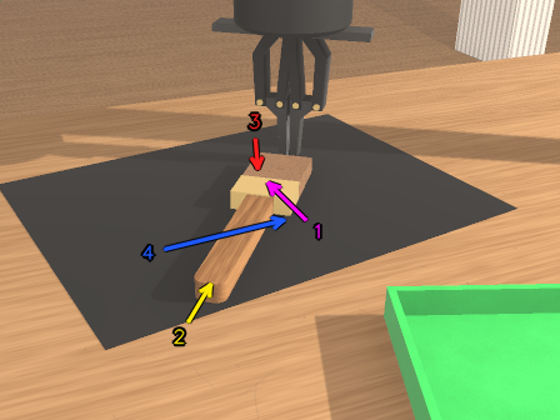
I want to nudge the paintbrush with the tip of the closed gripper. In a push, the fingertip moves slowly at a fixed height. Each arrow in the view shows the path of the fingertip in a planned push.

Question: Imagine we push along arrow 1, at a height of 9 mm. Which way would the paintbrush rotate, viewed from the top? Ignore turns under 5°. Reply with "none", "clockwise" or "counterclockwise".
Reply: counterclockwise
